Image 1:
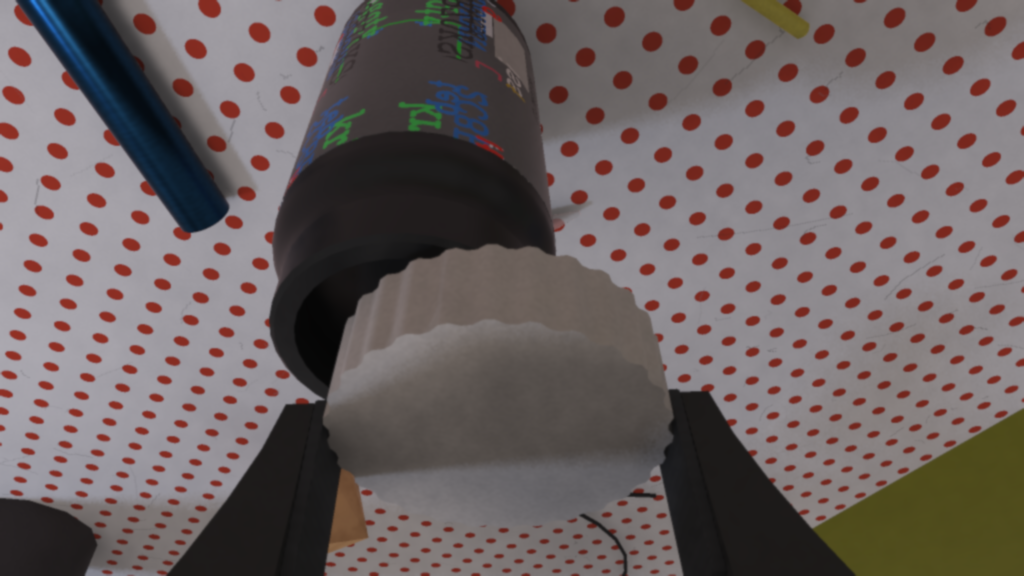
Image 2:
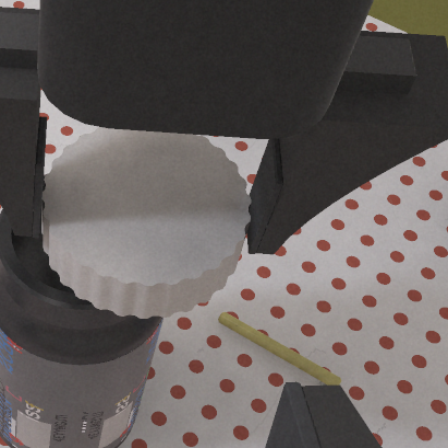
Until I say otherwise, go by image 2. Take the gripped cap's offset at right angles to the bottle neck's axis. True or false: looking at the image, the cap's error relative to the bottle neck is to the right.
True
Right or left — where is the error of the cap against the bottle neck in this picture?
Right
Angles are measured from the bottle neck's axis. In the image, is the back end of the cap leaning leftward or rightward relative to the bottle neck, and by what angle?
Leftward, 2°
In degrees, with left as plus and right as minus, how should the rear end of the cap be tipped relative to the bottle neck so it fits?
-2°
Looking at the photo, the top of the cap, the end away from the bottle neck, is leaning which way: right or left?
left
